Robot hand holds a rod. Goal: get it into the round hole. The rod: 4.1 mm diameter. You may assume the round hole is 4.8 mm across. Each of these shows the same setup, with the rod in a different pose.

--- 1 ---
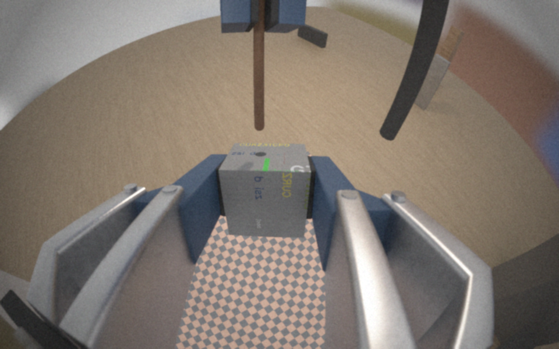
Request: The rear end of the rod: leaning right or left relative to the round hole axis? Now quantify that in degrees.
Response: 0°

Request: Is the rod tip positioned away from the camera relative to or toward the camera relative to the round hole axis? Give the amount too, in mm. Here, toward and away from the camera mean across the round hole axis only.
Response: 0.0 mm
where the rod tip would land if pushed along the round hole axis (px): [260, 154]
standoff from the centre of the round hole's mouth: 10.4 mm

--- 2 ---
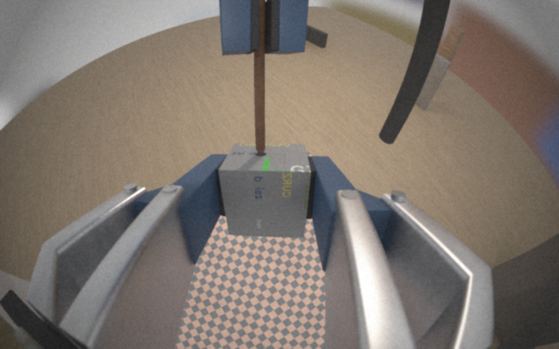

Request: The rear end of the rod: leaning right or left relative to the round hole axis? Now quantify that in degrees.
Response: 0°

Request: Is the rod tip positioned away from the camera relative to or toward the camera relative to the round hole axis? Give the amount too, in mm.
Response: 0.0 mm
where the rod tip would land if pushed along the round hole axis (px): [260, 154]
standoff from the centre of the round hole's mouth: 0.8 mm

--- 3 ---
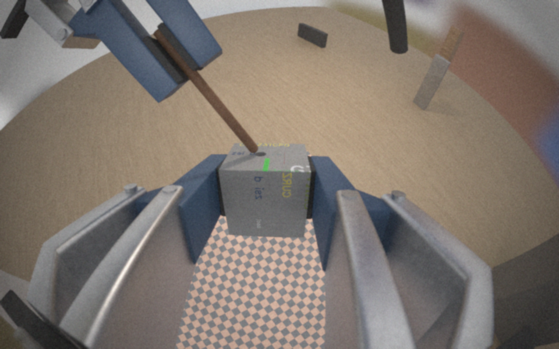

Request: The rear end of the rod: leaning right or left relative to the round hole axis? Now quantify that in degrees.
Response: left, 34°

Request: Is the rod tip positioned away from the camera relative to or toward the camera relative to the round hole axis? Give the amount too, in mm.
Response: away, 0.3 mm
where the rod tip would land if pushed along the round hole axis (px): [256, 154]
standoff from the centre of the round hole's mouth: 1.1 mm

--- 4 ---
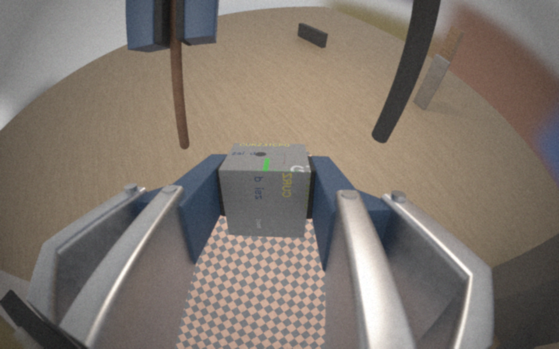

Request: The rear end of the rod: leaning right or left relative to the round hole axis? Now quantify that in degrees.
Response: right, 1°
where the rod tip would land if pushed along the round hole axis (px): [187, 162]
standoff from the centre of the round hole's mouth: 6.1 mm

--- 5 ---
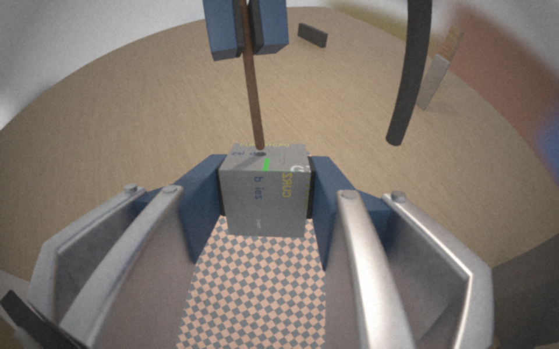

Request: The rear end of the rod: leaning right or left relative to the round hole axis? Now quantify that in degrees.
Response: left, 7°

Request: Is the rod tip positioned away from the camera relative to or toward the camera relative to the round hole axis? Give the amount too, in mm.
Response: away, 0.1 mm
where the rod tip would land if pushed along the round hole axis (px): [260, 154]
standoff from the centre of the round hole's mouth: 1.8 mm

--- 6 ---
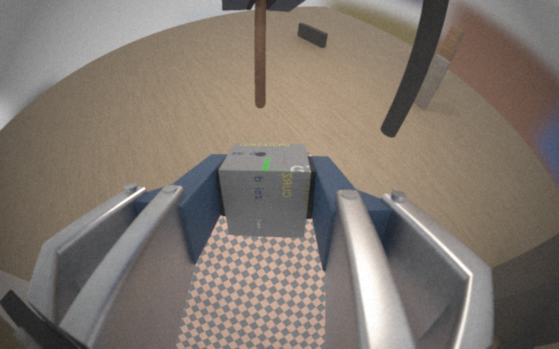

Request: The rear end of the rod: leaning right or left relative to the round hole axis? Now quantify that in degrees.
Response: 0°

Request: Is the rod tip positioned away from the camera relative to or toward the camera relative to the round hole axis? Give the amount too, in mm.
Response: toward, 1.8 mm
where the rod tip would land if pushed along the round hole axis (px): [261, 155]
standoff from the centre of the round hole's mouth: 19.9 mm

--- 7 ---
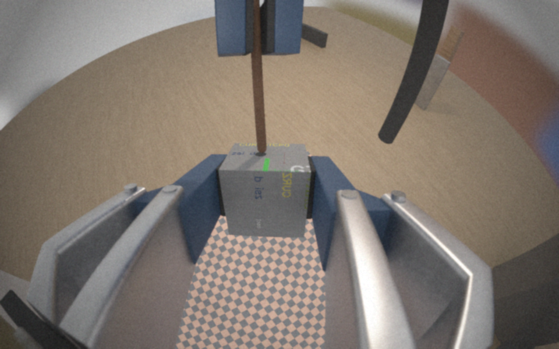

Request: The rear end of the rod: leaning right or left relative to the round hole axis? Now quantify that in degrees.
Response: left, 3°

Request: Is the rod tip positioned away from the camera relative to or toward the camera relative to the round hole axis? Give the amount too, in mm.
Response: away, 1.0 mm
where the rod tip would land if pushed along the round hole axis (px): [262, 153]
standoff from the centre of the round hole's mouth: 0.4 mm

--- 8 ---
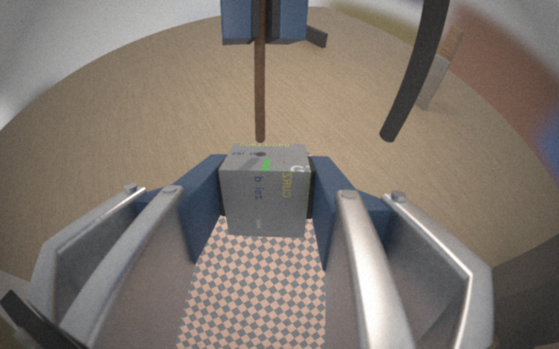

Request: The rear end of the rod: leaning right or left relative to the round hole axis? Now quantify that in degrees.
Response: 0°

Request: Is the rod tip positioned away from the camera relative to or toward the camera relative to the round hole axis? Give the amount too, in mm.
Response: toward, 0.1 mm
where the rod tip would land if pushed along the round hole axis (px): [260, 154]
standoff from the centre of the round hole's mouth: 5.1 mm
